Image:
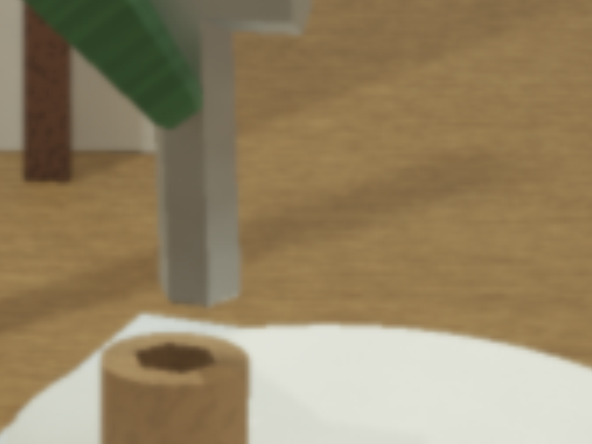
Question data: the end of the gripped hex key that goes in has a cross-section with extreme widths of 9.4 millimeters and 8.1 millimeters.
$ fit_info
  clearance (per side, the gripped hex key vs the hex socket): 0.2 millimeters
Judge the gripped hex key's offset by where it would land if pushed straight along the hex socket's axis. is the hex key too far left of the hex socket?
no
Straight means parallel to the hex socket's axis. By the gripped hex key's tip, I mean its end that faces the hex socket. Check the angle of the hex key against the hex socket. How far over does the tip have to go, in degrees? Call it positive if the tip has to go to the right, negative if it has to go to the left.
-2.5°
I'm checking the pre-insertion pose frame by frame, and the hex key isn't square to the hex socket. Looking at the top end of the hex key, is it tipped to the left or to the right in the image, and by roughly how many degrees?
To the left, about 2.5°
